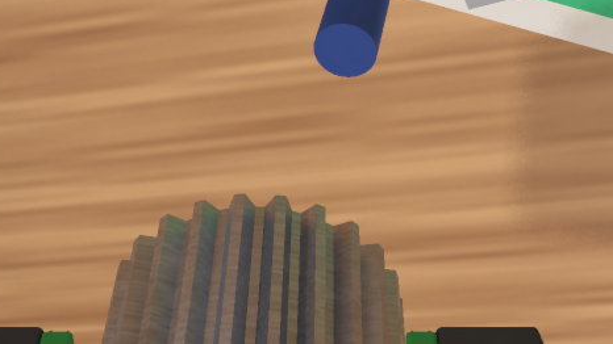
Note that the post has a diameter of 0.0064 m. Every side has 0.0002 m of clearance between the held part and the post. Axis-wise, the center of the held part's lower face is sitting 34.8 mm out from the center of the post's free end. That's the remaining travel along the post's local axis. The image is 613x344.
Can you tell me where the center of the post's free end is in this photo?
(345, 50)

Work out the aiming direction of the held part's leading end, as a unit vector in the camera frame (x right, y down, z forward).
[0.00, -0.51, 0.86]

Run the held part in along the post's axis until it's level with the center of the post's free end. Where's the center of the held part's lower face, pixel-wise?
(332, 50)

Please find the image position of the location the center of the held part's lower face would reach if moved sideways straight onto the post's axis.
(275, 305)

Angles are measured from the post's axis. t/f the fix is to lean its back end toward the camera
false

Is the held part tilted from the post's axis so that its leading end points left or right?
left

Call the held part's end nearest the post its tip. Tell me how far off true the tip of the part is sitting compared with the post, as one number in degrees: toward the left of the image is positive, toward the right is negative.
9°
